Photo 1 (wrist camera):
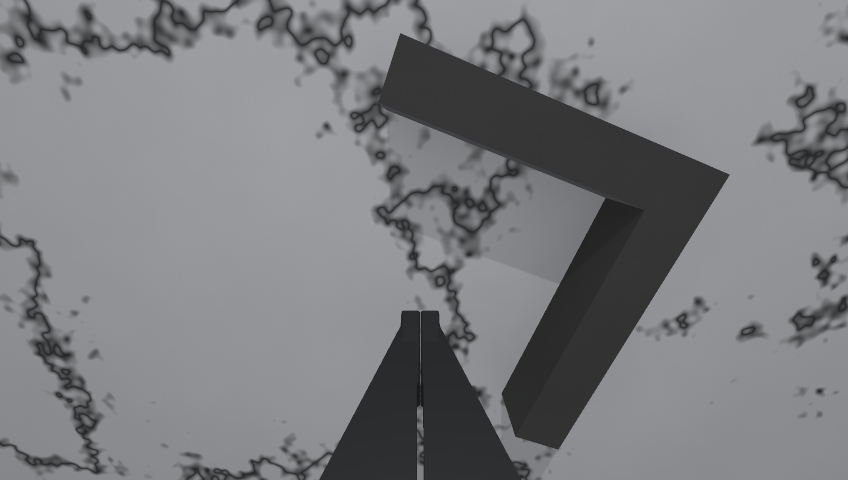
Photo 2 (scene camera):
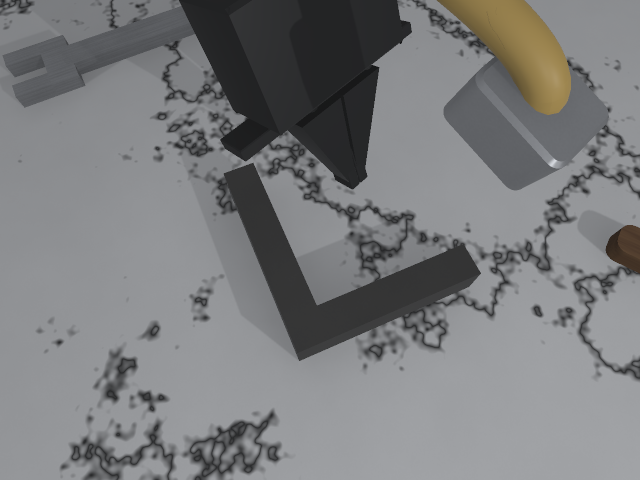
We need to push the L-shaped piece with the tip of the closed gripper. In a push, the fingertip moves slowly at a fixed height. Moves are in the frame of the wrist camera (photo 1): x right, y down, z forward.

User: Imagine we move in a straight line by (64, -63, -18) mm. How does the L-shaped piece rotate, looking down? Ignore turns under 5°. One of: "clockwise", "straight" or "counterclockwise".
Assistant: clockwise

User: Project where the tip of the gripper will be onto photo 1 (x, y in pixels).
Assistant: (643, 118)
